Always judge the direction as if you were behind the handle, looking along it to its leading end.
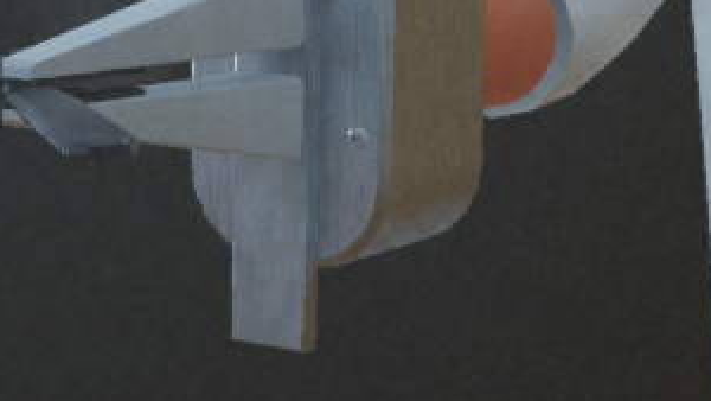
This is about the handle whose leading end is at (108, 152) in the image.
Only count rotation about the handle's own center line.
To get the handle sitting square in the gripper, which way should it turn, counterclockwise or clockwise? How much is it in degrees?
5° counterclockwise
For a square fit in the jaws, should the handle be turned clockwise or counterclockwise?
Counterclockwise
